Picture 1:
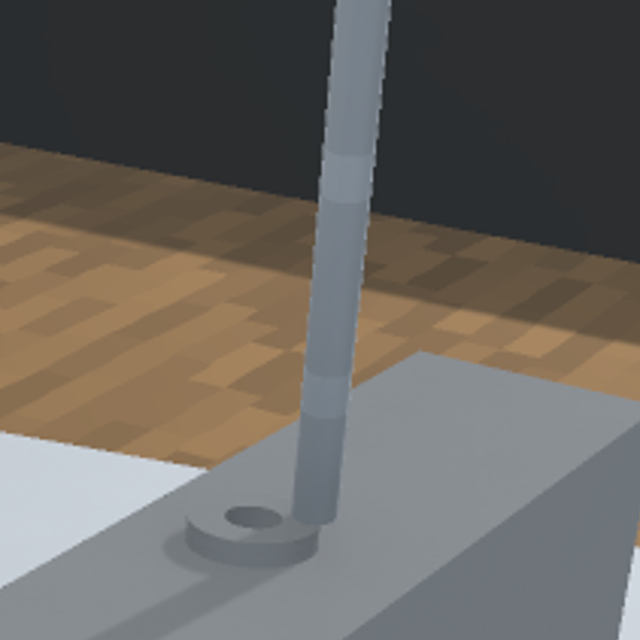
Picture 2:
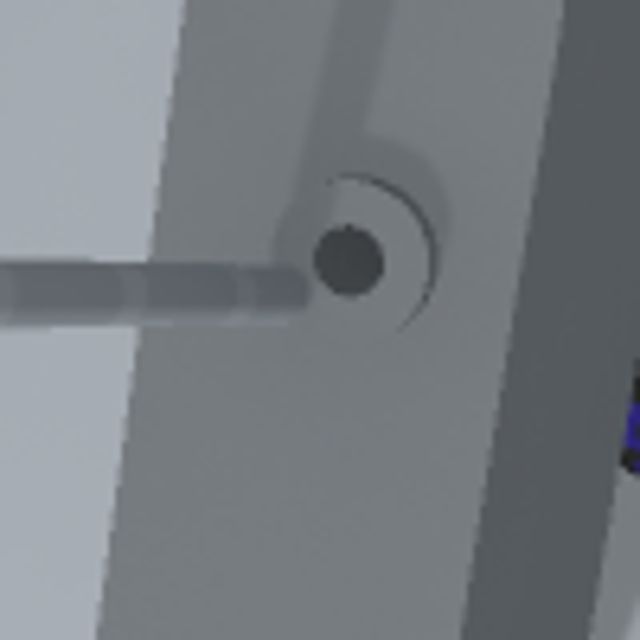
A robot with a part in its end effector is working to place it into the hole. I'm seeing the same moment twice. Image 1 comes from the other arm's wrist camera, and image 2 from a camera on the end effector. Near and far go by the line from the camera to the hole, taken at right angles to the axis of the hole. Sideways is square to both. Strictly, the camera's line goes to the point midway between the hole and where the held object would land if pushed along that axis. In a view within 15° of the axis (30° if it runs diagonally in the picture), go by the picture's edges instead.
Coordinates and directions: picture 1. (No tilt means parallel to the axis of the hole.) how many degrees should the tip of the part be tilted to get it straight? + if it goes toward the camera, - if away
+9°
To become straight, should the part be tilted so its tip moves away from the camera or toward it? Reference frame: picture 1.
It should be tilted so its tip moves toward the camera.
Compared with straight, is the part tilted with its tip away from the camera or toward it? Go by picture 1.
It's tilted with its tip away from the camera.
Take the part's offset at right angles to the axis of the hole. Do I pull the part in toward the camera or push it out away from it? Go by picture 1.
Pull it in toward the camera, 1.0 mm.
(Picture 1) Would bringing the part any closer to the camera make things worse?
No
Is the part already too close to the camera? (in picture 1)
No
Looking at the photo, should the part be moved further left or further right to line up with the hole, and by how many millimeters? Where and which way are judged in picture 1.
Further left, 5.4 mm
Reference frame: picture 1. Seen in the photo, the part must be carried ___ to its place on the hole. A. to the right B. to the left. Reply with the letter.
B
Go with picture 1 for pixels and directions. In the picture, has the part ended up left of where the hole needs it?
No
